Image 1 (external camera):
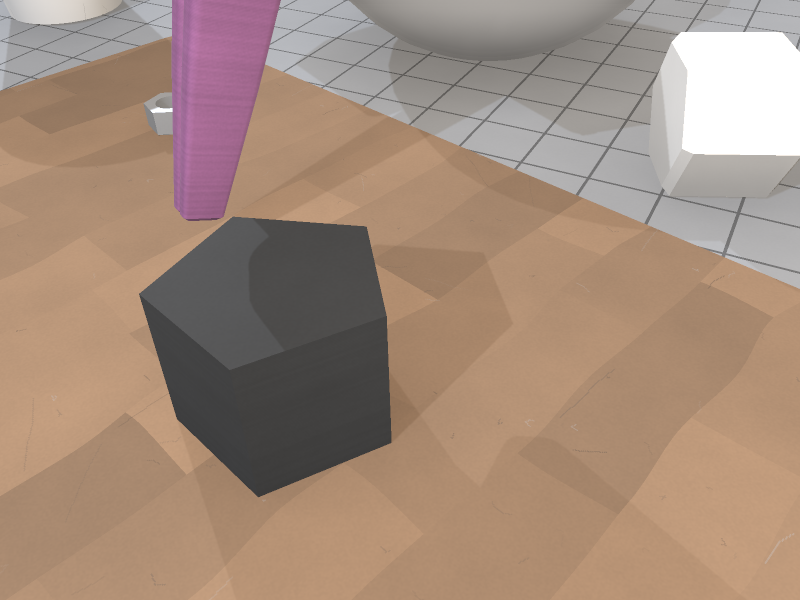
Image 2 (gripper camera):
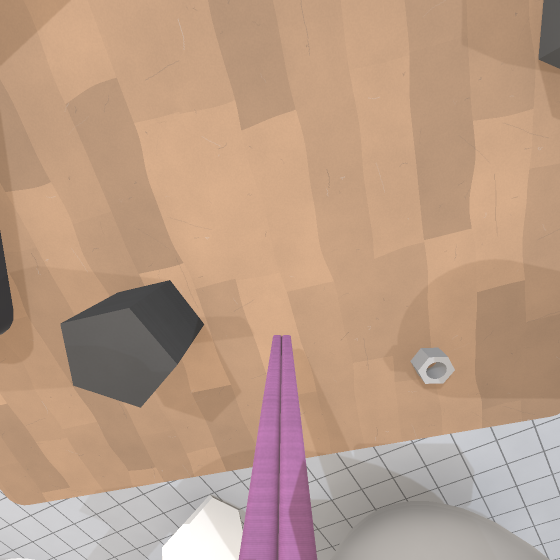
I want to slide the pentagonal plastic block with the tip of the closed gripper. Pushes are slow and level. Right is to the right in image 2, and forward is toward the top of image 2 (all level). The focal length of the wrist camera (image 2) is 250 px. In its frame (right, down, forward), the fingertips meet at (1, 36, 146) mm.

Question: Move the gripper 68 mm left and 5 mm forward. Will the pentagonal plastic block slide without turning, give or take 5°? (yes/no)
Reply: yes
